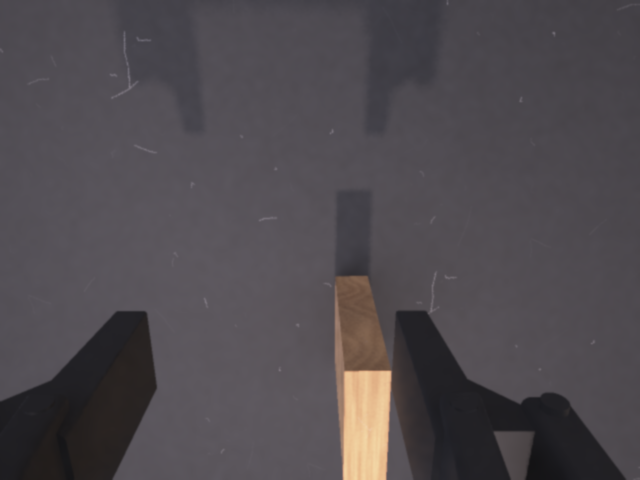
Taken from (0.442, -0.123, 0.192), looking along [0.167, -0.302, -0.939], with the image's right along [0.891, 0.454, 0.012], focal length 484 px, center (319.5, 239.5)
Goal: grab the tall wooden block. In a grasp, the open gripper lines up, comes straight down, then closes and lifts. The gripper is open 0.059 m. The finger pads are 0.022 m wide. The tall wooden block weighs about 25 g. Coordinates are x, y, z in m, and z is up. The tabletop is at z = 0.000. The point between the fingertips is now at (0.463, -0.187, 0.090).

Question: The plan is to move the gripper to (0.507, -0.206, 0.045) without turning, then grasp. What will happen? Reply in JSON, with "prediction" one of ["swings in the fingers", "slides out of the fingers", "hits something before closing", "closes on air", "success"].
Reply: {"prediction": "success"}

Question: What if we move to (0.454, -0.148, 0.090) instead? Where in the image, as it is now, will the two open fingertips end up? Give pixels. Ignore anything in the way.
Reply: (173, 199) and (444, 199)

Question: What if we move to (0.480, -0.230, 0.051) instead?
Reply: (187, 403) and (355, 403)

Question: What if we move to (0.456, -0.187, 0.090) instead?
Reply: (124, 340) and (367, 340)

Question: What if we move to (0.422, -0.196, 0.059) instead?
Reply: (41, 263) and (241, 263)
